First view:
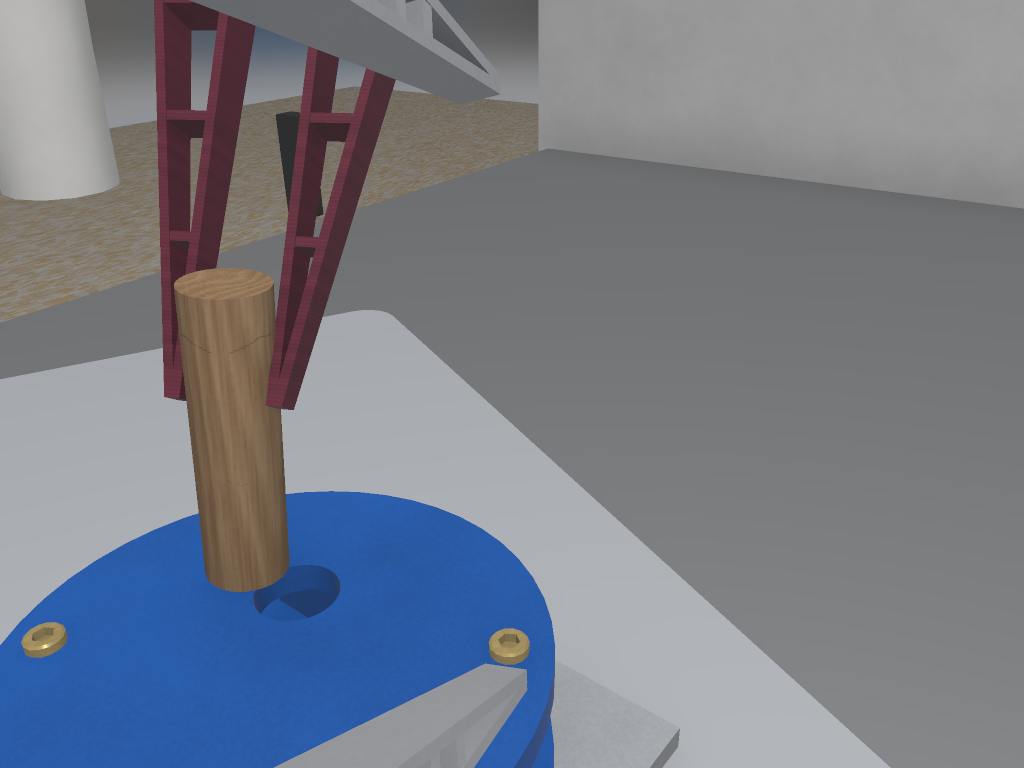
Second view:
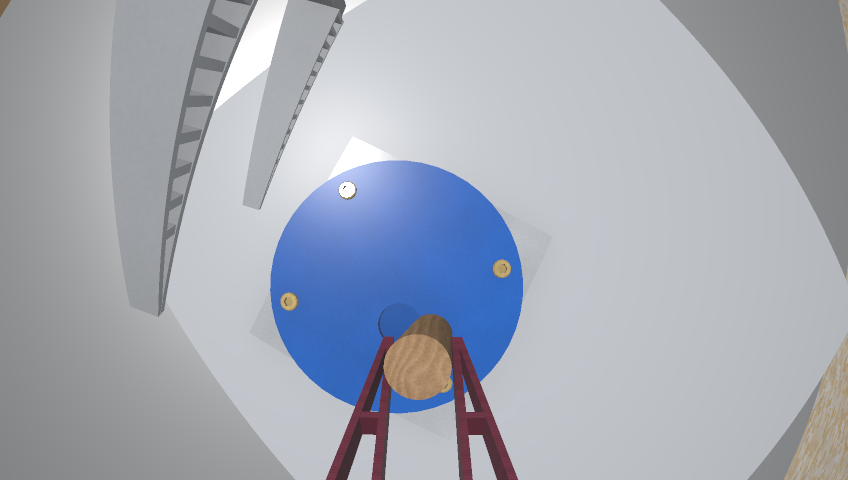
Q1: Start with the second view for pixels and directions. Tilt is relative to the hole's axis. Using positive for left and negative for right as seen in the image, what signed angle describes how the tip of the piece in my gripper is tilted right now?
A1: -4°
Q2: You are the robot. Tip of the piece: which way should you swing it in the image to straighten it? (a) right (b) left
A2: b
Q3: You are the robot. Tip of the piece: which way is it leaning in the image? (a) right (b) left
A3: a
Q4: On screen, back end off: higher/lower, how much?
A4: Lower, 2°
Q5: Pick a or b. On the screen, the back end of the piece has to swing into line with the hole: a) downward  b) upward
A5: b
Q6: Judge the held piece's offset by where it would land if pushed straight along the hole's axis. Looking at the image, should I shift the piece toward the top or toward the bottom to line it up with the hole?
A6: Shift it toward the top of the image.
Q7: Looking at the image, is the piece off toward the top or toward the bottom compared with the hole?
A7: It's off toward the bottom of the image.
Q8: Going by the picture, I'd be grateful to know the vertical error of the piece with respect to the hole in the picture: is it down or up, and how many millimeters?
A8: Down, 3.6 mm
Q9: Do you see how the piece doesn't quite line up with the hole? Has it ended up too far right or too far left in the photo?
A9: It's ended up too far right.
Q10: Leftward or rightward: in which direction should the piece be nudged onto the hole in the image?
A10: Leftward
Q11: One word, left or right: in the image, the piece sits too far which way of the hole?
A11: right
